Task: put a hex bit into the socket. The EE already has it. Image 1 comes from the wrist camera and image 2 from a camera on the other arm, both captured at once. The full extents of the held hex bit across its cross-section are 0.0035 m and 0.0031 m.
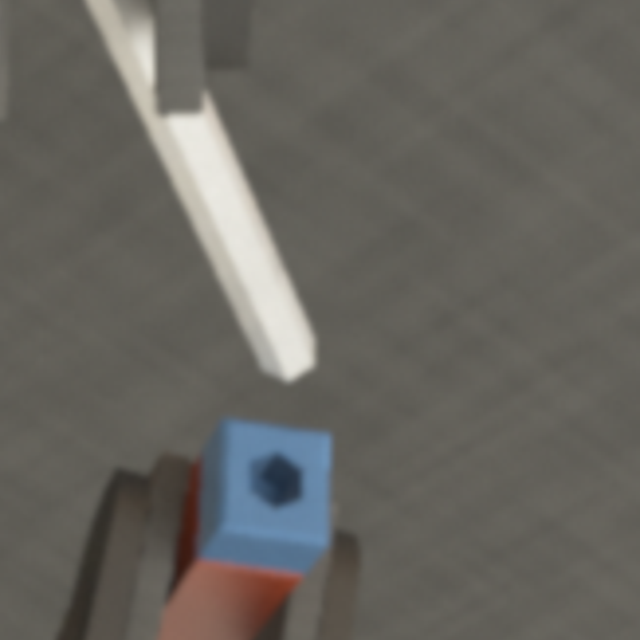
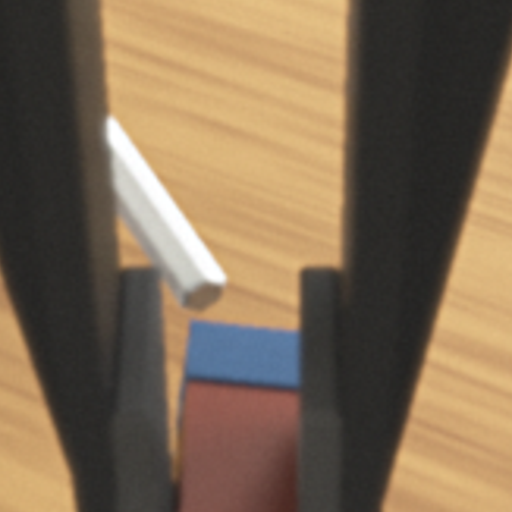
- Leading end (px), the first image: (289, 355)
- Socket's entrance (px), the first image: (276, 478)
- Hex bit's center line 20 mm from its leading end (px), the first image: (210, 183)
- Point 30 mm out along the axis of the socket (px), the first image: (431, 255)
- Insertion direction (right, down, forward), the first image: [-0.25, 0.54, 0.80]
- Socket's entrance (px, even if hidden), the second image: (238, 362)
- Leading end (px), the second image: (205, 296)
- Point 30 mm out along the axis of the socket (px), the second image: (245, 72)
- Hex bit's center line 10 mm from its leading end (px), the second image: (141, 204)
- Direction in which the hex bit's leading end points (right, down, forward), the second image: [0.48, 0.70, -0.53]
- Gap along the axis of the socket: 9.6 mm
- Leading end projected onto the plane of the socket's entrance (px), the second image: (200, 397)
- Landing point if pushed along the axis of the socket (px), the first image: (246, 421)

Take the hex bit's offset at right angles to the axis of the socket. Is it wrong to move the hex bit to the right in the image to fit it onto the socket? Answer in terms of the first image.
No

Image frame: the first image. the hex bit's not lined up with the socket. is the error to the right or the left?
to the left

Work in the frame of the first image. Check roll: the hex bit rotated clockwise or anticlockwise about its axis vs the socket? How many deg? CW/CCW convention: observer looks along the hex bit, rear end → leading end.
Anticlockwise, 2°

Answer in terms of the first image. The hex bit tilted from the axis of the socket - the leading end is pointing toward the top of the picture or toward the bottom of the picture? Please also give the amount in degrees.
Down, 2°

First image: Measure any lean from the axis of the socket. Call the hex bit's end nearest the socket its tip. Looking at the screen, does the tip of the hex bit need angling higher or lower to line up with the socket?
Higher

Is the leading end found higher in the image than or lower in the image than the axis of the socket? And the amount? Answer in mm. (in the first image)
Higher, 3.7 mm

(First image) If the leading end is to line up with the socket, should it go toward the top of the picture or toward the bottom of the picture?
Down

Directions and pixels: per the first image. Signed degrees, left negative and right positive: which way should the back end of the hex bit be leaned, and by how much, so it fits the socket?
+28°

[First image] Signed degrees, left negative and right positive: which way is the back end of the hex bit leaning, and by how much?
-28°

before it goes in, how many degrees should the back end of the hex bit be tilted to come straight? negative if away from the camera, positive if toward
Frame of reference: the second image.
-2°

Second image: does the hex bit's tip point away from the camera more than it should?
yes

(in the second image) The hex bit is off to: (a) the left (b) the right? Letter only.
a

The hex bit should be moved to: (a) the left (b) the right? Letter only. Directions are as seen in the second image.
b
